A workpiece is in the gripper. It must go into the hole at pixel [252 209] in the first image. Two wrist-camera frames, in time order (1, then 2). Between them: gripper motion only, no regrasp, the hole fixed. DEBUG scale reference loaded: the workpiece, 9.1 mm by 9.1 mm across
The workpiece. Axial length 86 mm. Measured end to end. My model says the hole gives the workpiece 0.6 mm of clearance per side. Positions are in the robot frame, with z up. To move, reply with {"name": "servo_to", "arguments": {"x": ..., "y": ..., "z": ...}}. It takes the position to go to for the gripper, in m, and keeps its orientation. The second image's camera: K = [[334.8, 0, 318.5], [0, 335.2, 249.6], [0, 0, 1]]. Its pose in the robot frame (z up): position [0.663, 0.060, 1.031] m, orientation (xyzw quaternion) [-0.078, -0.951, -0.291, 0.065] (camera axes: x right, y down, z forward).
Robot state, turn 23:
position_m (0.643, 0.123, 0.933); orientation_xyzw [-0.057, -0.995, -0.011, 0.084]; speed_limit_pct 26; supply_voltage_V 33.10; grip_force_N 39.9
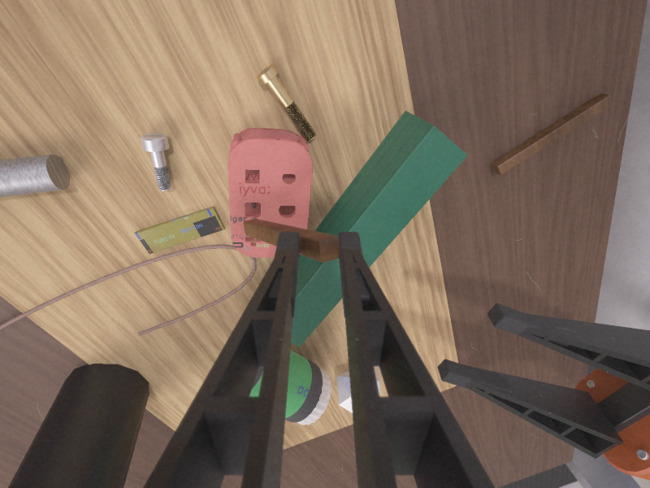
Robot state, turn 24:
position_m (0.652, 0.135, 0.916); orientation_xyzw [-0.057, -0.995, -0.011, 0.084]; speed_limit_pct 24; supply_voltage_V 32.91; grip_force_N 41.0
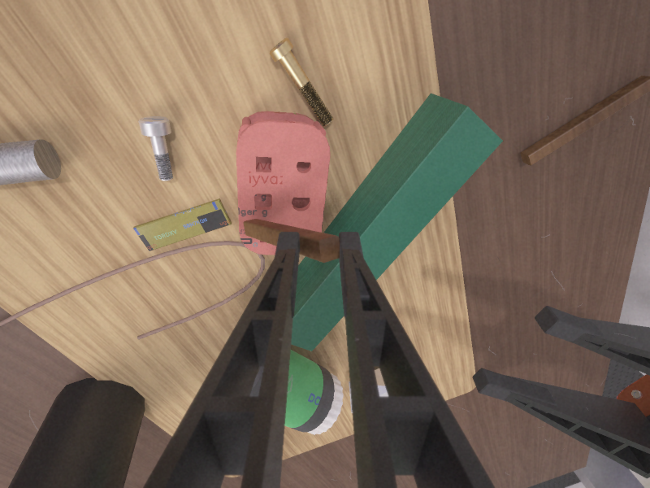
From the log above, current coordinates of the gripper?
(0.652, 0.135, 0.916)
